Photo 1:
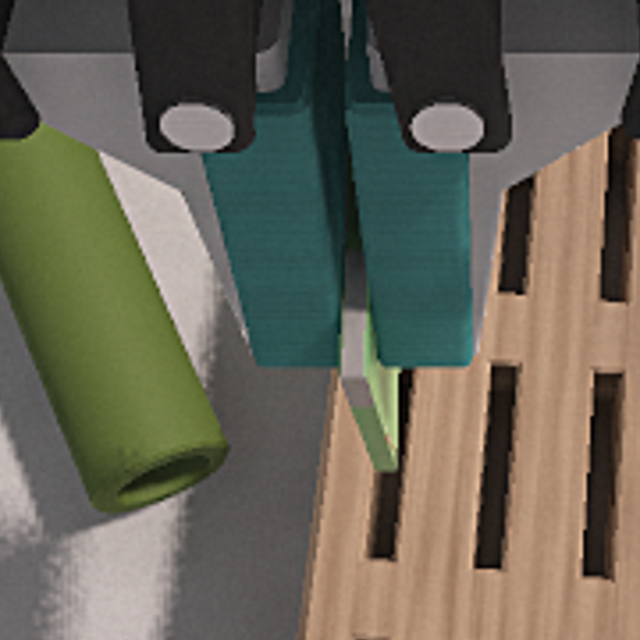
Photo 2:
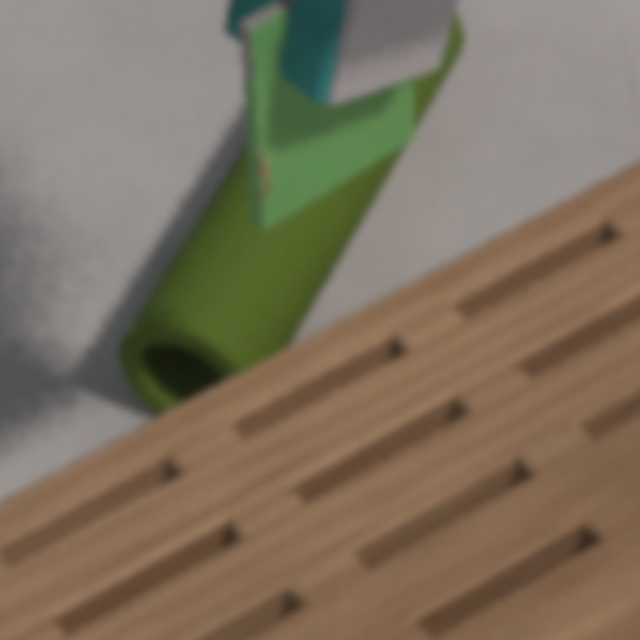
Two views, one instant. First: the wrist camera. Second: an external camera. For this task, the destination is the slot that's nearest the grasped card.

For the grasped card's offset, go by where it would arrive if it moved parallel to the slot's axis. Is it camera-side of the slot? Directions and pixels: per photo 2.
Yes.
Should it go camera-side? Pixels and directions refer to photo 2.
No.
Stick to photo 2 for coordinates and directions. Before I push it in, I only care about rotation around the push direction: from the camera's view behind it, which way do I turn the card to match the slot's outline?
Clockwise
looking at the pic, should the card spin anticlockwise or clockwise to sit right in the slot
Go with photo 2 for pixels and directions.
clockwise
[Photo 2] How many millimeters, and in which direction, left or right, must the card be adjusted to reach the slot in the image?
2.8 mm, left
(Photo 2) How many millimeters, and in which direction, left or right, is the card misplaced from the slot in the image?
2.8 mm, right
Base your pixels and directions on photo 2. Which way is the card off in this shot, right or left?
It's off to the right.
